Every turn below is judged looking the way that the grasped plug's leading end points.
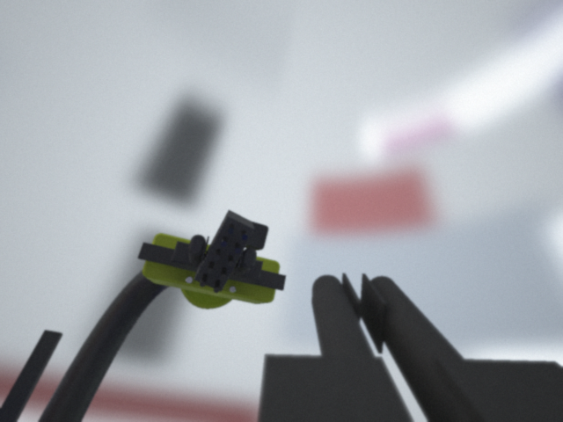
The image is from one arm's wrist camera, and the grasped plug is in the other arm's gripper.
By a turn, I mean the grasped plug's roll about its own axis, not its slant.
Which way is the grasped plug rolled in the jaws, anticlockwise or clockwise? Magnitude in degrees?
Anticlockwise, 12°
